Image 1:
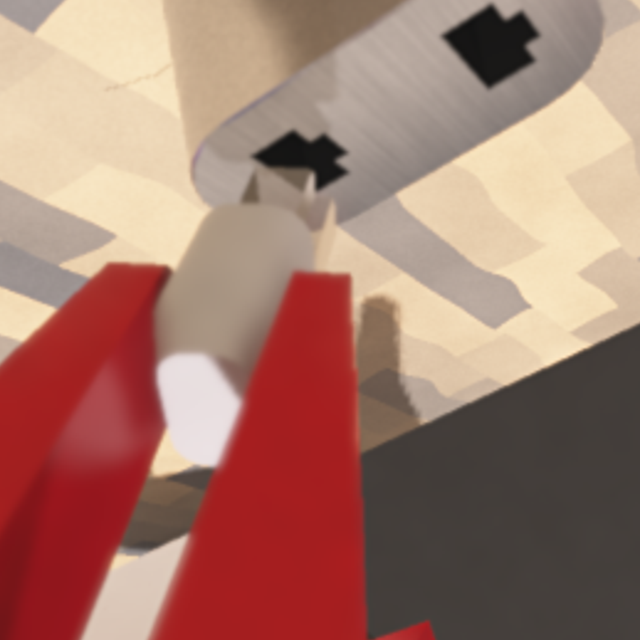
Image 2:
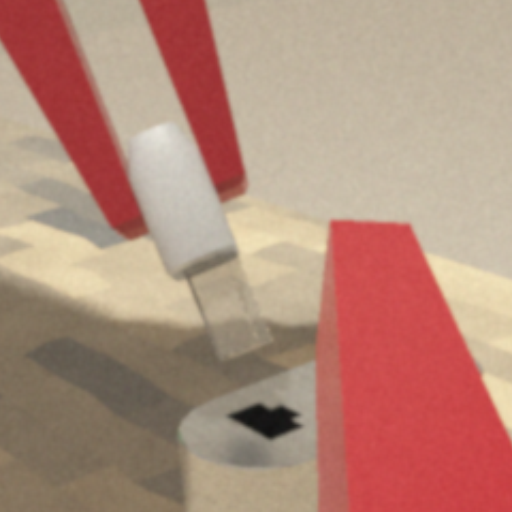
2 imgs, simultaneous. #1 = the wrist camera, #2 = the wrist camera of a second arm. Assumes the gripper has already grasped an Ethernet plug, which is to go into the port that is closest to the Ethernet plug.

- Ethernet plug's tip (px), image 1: (289, 213)
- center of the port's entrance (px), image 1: (301, 164)
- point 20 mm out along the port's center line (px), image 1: (330, 297)
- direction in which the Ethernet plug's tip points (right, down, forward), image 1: [0.04, -0.63, 0.77]
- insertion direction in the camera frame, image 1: [-0.24, -0.89, 0.39]
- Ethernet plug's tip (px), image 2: (240, 353)
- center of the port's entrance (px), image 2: (264, 420)
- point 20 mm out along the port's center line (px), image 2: (256, 304)
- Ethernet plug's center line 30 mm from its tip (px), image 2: (170, 178)
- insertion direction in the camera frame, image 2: [0.08, 0.90, 0.43]
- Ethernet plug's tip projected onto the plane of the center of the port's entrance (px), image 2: (244, 410)
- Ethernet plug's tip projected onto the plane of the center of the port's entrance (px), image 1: (275, 145)
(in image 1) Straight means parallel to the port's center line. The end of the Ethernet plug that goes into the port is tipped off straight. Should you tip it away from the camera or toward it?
toward
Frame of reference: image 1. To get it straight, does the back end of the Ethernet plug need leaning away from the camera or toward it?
Away from the camera
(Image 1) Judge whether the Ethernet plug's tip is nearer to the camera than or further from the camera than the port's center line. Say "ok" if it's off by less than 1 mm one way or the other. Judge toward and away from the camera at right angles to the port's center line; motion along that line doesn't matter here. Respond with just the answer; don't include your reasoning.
nearer
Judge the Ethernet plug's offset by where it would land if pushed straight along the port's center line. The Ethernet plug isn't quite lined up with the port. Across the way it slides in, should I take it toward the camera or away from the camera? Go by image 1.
away
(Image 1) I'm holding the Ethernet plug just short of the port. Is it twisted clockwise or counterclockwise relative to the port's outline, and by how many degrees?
Clockwise, 34 degrees.
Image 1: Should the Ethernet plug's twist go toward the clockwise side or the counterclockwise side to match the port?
counterclockwise
